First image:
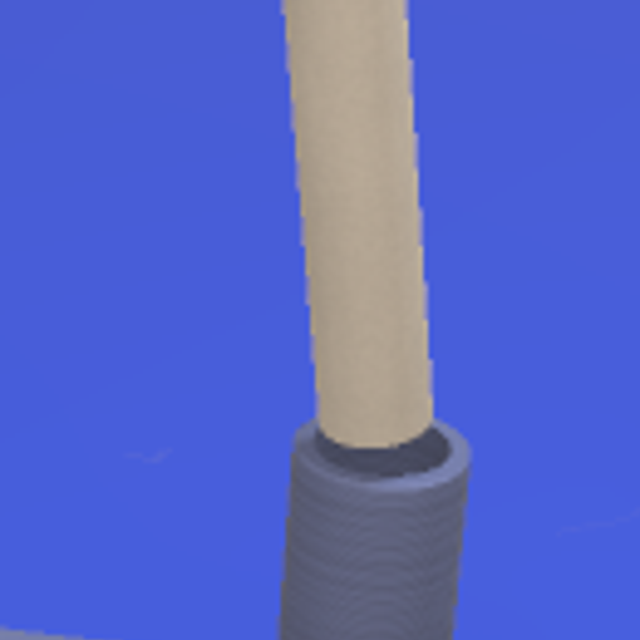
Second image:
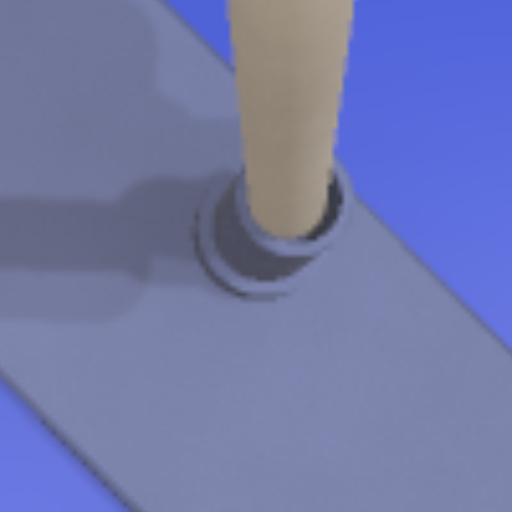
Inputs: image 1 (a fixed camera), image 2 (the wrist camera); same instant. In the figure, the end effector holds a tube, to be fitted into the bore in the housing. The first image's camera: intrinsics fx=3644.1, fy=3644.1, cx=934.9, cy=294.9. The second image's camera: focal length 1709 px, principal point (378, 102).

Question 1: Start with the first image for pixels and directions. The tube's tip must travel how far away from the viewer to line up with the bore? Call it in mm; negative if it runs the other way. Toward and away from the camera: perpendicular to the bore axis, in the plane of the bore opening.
1.9
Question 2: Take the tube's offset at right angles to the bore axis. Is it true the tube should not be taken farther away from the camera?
No
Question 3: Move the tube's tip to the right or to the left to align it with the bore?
Right
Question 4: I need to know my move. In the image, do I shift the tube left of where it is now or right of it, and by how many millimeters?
Right of it, 0.8 mm
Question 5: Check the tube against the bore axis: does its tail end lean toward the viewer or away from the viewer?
Toward
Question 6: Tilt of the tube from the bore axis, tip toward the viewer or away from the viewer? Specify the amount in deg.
Away, 5.7°
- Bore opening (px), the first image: (382, 444)
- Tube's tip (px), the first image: (376, 417)
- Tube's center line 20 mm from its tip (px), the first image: (361, 220)
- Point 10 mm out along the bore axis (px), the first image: (391, 343)
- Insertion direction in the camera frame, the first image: [-0.14, 0.90, 0.41]
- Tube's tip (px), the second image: (287, 199)
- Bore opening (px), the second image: (296, 197)
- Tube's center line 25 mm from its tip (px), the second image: (288, 161)
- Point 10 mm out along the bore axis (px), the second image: (310, 183)
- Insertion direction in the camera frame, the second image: [-0.22, 0.22, 0.95]
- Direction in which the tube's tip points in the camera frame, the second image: [-0.05, 0.23, 0.97]
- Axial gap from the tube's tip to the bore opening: 3.6 mm
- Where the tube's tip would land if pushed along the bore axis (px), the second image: (283, 204)
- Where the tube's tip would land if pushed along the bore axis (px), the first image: (373, 453)
